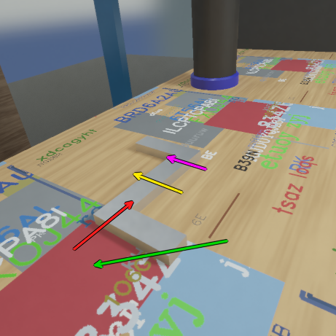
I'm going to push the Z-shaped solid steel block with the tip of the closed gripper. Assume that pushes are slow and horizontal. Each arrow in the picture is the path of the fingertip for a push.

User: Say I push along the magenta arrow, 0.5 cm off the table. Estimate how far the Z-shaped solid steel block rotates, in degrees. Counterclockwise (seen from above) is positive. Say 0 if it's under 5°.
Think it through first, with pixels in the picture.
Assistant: The push goes from (205, 169) to (168, 157).
In the picture, it goes mostly left.
The center of mass is at (155, 182).
The push's line passes above the center of mass.
Pushing left, above the center of mass, turns it counterclockwise.
Answer: 20
